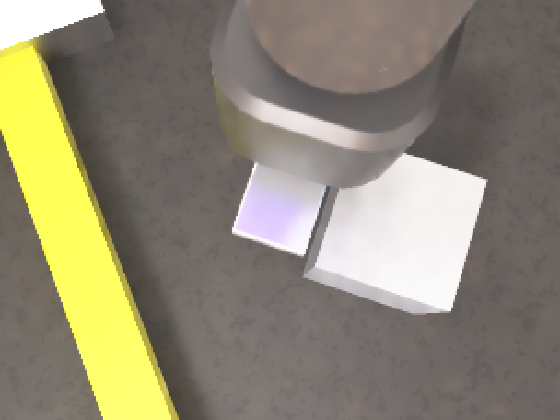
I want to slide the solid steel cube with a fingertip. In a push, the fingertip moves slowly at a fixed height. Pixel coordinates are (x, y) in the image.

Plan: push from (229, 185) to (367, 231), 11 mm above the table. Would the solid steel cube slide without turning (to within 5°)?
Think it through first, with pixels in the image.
In the image, it goes mostly right.
The center of mass is at (387, 232). Projected to the push's height, it's at (380, 236).
The push's line passes through the center of mass.
Pushing right, through the center of mass, slides it with almost no turn.
Answer: Yes.
